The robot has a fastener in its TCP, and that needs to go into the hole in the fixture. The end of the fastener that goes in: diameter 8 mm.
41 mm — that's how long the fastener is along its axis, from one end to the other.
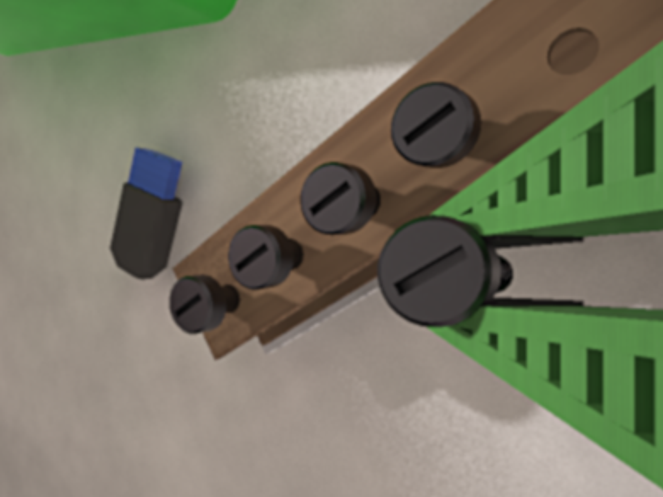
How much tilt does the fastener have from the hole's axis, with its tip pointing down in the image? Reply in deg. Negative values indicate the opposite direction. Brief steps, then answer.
Tip at (492, 274)
30 mm back along its center line: (450, 272)
If it were straight, that would be at (442, 288)
The difference has a component of 17.1 px up in the image
At about 6.65 px/mm, that's 17.1 / 6.65 = 2.6 mm
Its tail end leans asin(2.6 / 30) = 5° that way, so its tip points down in the image
=> 5
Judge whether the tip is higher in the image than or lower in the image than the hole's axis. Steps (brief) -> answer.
Tip at (492, 274), hole at (572, 51)
Gap along the axis ≈ 6.0 mm
Pushed straight in, it lands at (499, 272)
Its miss has a component of 217.0 px down in the image
Scale that way ≈ 5.31 px/mm
Offset = 217.0 / 5.31 = 40.9 mm
=> Lower
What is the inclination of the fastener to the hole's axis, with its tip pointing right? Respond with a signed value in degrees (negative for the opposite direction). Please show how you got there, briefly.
Tip at (492, 274)
30 mm back along its center line: (450, 272)
If it were straight, that would be at (442, 288)
The difference has a component of 7.9 px right
At about 6.82 px/mm, that's 7.9 / 6.82 = 1.2 mm
Its tail end leans asin(1.2 / 30) = 2° that way, so its tip points left
=> -2
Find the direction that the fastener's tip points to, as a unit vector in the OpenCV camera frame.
[0.58, 0.00, 0.82]
